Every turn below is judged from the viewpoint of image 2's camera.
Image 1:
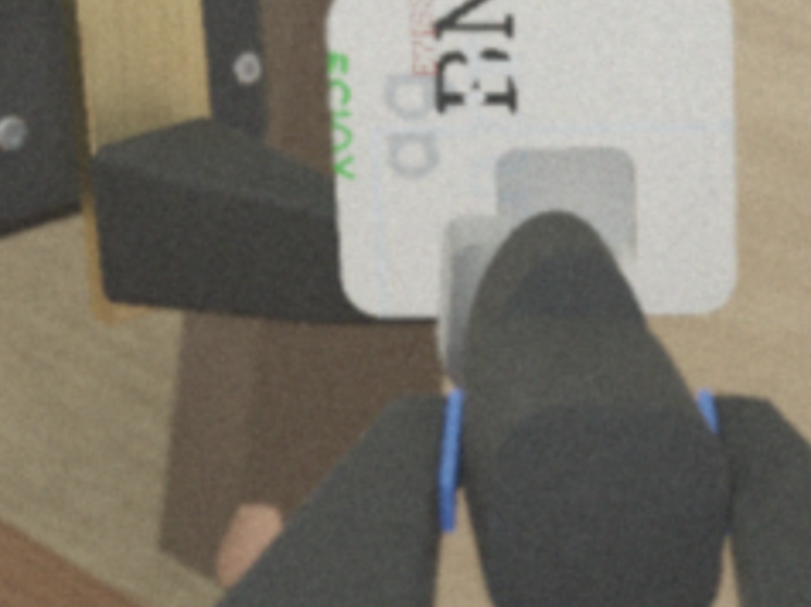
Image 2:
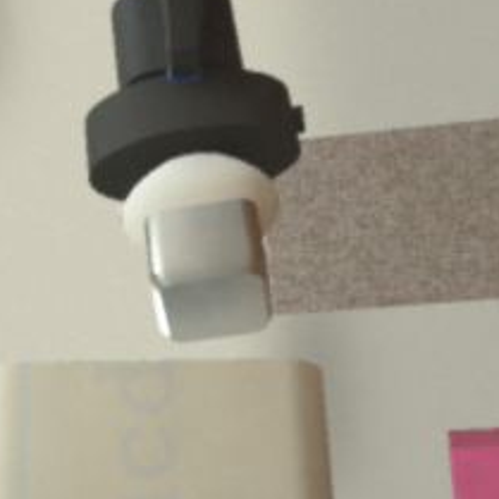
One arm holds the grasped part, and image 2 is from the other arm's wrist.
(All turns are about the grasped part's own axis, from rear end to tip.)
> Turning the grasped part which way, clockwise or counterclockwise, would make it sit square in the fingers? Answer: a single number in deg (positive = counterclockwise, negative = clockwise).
-5
